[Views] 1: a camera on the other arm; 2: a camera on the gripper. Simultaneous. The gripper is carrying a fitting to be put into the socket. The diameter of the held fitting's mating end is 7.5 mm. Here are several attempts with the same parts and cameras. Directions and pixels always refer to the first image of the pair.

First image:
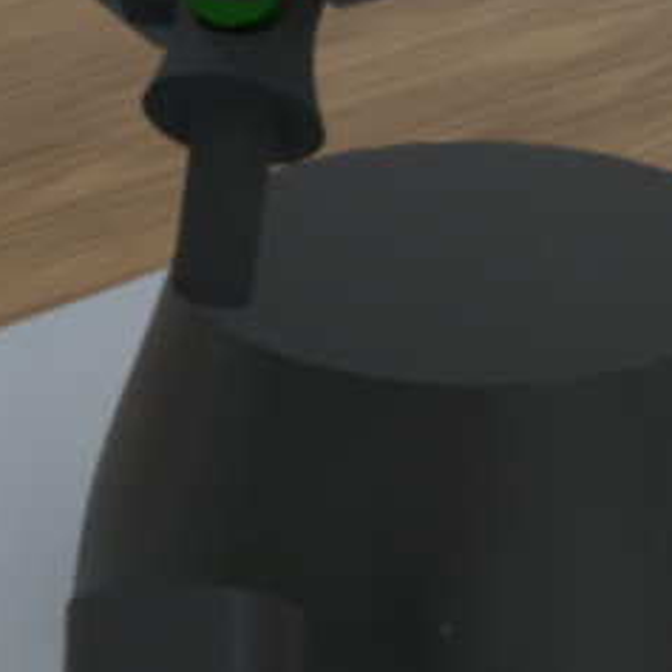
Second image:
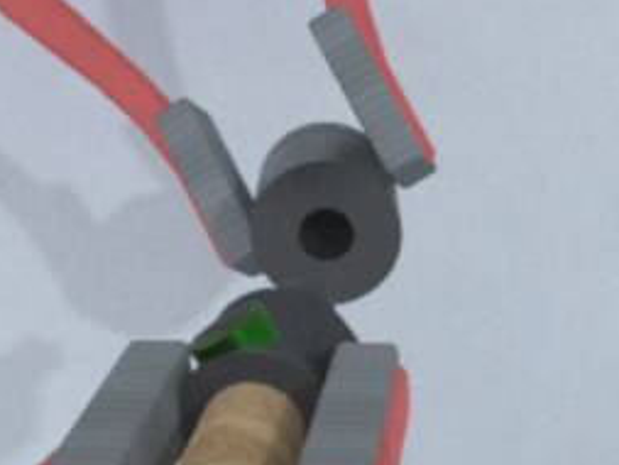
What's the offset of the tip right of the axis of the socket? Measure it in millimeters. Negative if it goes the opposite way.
+1
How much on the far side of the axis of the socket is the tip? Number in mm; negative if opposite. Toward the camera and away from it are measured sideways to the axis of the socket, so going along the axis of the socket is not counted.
-2
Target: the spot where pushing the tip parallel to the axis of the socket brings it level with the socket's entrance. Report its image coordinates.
(203, 610)

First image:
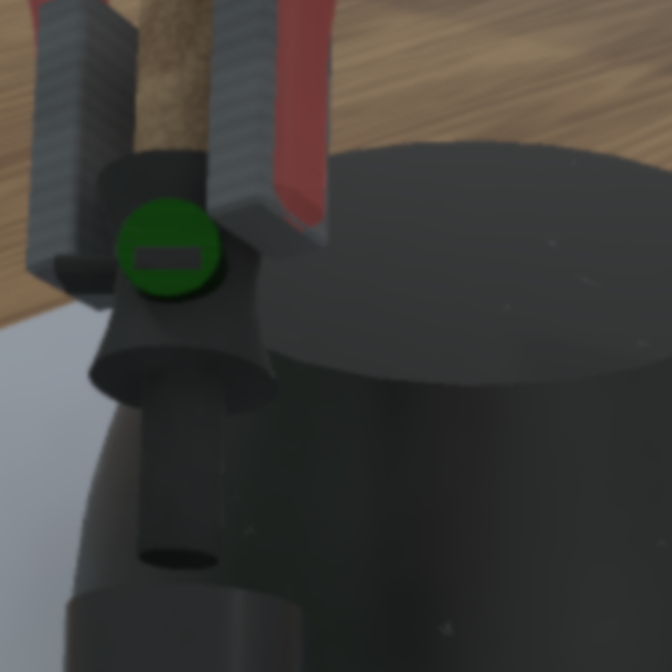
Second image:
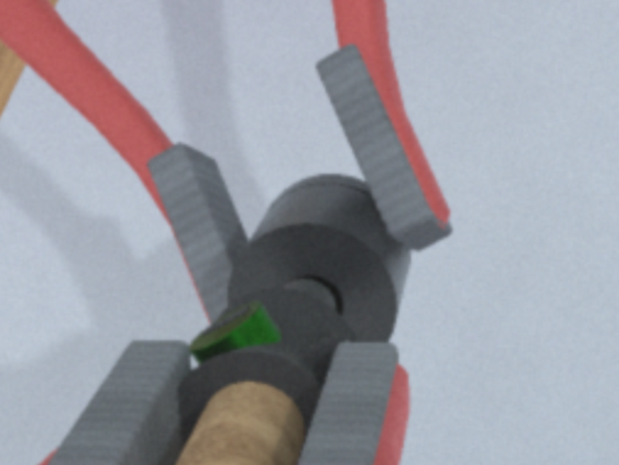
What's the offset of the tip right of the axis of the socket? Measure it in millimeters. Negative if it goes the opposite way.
-1
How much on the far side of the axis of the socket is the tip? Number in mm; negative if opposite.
-1
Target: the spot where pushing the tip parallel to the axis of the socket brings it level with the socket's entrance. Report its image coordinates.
(177, 611)

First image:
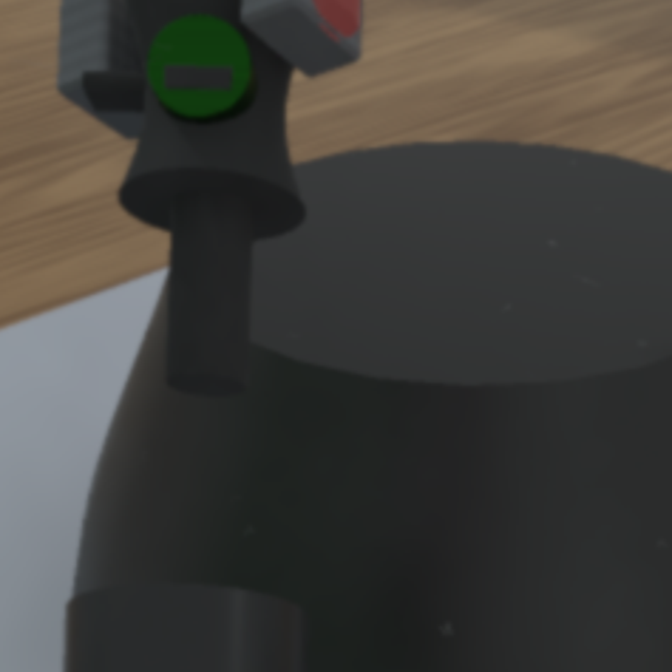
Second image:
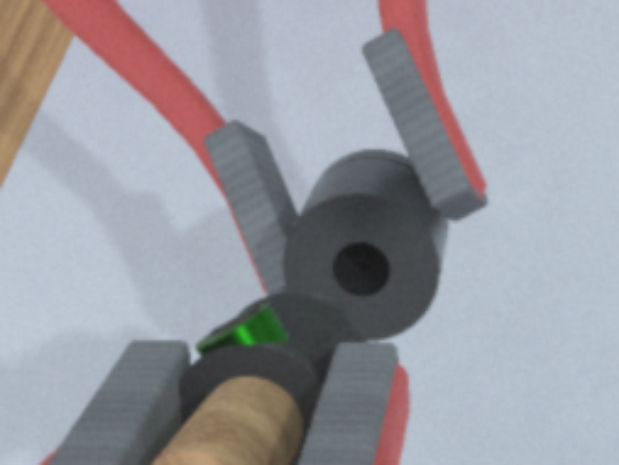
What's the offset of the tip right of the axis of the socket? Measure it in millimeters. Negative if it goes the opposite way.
+1
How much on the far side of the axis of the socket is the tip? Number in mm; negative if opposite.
-2
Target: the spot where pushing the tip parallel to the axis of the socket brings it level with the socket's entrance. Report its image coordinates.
(201, 610)

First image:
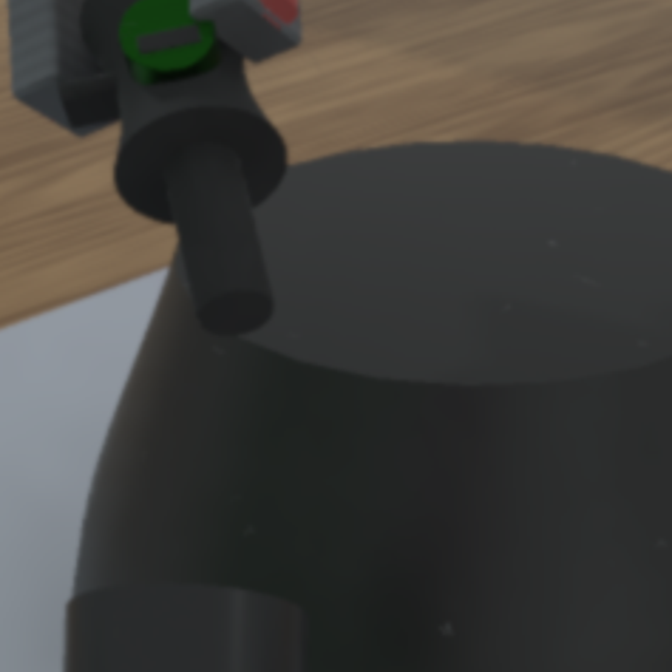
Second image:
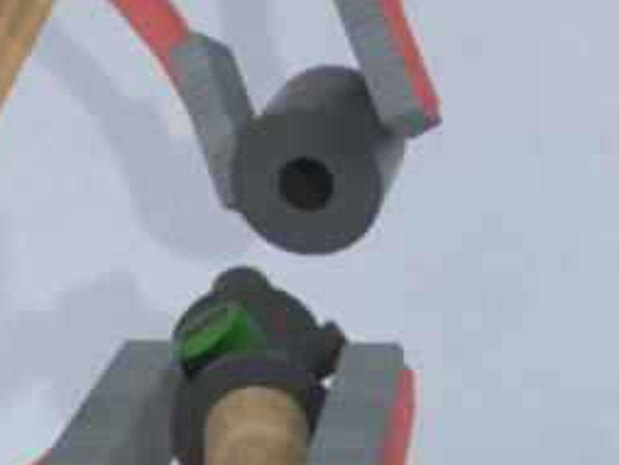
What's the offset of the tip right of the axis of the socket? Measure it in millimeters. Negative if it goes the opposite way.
+4
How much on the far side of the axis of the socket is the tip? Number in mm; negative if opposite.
+2
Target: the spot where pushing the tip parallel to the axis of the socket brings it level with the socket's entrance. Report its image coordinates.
(229, 621)

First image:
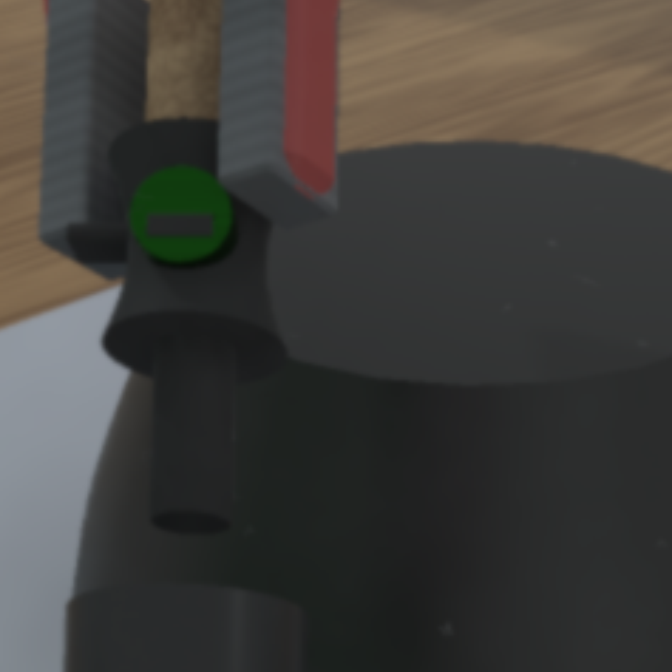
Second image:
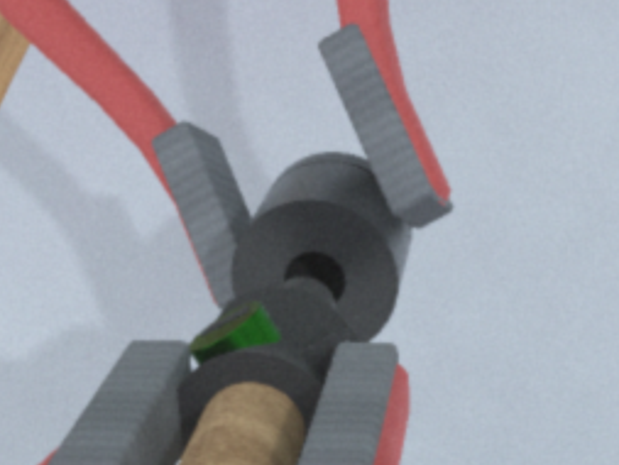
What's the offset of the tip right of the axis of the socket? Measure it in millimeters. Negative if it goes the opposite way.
0
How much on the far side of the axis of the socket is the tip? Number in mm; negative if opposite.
0
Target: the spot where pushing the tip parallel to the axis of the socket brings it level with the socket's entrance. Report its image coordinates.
(188, 615)
